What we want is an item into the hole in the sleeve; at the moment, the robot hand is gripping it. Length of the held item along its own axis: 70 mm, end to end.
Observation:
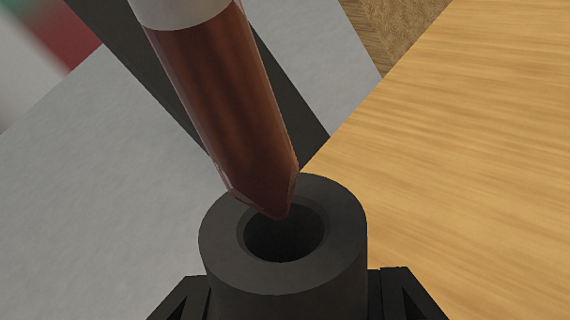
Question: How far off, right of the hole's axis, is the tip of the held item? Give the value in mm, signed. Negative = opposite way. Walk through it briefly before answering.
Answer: Tip at (279, 214), hole at (283, 227)
Gap along the axis ≈ 0.8 mm
Pushed straight in, it lands at (280, 218)
Its miss has a component of 1.7 px left
Scale that way ≈ 7.16 px/mm
Offset = 1.7 / 7.16 = 0.2 mm
Final answer: -0.2
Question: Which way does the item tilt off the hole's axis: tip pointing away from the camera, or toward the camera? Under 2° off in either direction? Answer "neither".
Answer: Away
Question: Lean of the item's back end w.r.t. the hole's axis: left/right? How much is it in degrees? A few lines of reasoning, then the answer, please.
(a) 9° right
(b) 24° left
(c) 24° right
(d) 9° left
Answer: Tip at (279, 214)
30 mm back along its center line: (202, 36)
If it were straight, that would be at (248, 14)
The difference has a component of 47.8 px left
At about 9.88 px/mm, that's 47.8 / 9.88 = 4.8 mm
Its back end leans asin(4.8 / 30) = 9° that way, so its tip points right
Final answer: d
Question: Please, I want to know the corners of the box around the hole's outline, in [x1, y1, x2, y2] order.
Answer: [242, 198, 324, 258]
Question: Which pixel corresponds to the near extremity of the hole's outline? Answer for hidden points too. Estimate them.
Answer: (288, 257)
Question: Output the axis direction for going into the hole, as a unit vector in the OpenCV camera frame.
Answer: [0.00, 0.71, 0.71]
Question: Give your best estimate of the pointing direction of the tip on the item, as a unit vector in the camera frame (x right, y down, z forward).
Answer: [0.14, 0.61, 0.78]
